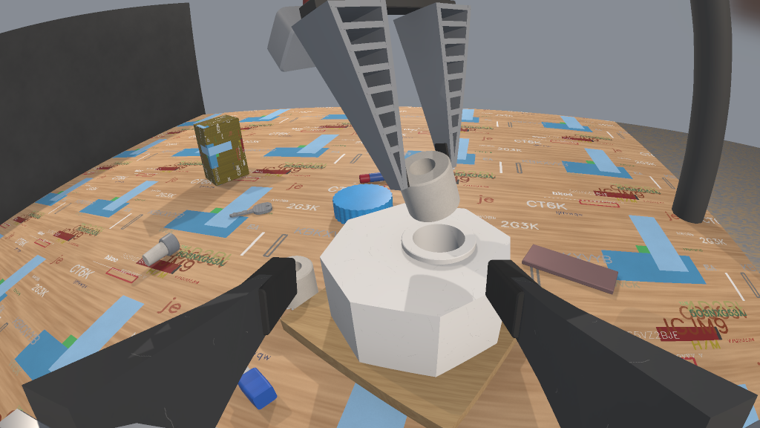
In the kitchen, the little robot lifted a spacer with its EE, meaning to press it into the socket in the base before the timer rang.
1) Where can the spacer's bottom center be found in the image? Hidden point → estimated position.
(433, 203)

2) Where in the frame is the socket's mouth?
(438, 237)

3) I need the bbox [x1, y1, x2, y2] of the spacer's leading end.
[408, 185, 459, 222]

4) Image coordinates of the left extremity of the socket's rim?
(412, 236)

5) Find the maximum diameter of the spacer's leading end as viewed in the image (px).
53 px

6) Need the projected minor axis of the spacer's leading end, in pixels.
34 px

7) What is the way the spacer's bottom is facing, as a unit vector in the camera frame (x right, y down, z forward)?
[0.31, 0.71, 0.63]

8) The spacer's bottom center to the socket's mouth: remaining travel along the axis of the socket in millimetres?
20.5 mm

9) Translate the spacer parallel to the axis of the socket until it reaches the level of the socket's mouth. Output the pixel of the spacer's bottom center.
(433, 234)

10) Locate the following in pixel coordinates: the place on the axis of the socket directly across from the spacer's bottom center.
(439, 205)

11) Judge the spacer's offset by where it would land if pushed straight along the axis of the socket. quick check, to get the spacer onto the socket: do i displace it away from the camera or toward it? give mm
toward the camera, 3.0 mm

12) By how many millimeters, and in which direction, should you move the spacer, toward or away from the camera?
3.0 mm toward the camera

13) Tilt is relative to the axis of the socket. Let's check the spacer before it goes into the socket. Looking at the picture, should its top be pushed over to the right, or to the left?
Right

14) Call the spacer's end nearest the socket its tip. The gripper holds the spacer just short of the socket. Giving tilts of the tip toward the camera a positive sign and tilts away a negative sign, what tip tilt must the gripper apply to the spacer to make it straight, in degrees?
+15°
